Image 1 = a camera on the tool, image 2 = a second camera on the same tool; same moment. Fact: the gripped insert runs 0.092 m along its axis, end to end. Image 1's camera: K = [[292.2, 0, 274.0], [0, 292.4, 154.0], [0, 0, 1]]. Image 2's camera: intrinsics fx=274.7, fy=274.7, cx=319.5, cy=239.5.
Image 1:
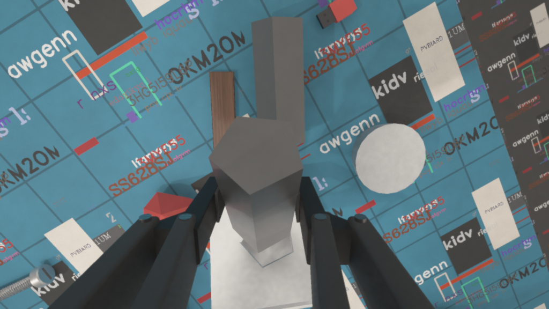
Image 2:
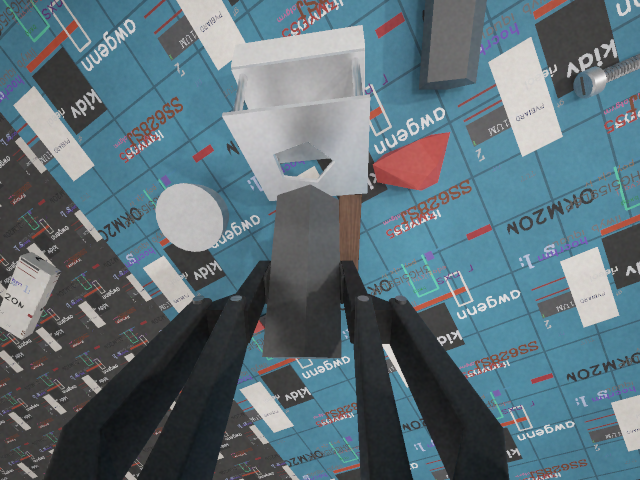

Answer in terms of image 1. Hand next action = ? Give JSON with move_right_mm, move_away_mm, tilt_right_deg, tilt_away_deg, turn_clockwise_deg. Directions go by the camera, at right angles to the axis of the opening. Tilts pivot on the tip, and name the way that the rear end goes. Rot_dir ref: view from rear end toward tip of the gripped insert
{"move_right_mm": 2.9, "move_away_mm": -2.5, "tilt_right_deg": -1, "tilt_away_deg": 0, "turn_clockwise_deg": 3}
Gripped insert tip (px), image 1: [262, 222]
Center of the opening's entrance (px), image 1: [268, 238]
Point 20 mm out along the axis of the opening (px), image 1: [267, 230]
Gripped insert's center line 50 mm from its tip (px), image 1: [260, 192]
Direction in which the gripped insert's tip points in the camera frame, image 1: [-0.01, 0.53, 0.85]
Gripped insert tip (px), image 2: [307, 203]
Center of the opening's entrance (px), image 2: [303, 165]
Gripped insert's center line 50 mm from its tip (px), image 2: [304, 277]
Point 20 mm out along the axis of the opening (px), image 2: [302, 189]
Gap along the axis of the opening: 29.1 mm
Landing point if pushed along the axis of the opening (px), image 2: [308, 167]
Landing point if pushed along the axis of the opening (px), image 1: [264, 235]
